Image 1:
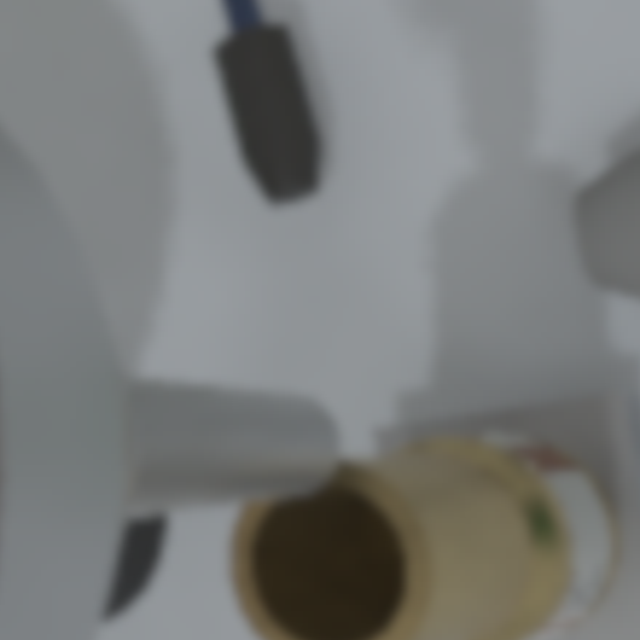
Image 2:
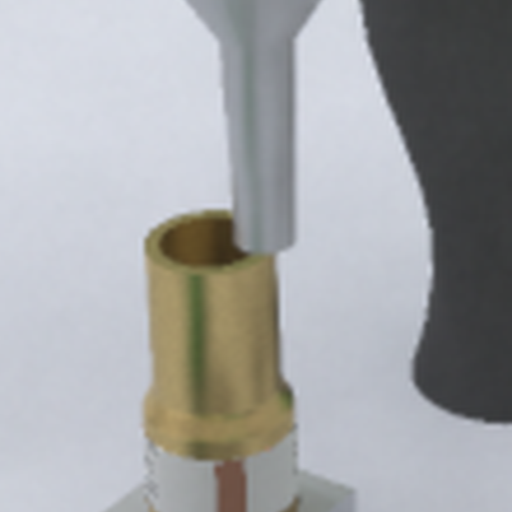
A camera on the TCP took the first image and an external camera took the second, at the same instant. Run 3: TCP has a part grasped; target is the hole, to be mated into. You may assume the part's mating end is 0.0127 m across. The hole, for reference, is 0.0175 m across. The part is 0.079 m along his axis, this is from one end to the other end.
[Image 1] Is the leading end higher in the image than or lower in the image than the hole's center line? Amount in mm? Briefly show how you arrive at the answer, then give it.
Leading end at (293, 443), hole at (325, 567)
Gap along the axis ≈ 4.7 mm
Pushed straight in, it lands at (315, 443)
Its miss has a component of 124.0 px toward the top of the picture
Scale that way ≈ 9.8 px/mm
Offset = 124.0 / 9.8 = 12.7 mm
Final answer: 12.7 mm higher
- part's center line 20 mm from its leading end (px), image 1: (188, 445)
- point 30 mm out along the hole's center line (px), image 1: (166, 592)
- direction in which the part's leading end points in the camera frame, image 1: [0.66, 0.04, 0.75]
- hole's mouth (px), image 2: (210, 242)
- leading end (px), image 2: (265, 239)
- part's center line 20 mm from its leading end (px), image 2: (261, 132)
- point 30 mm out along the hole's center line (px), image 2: (202, 83)
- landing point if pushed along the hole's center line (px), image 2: (267, 264)
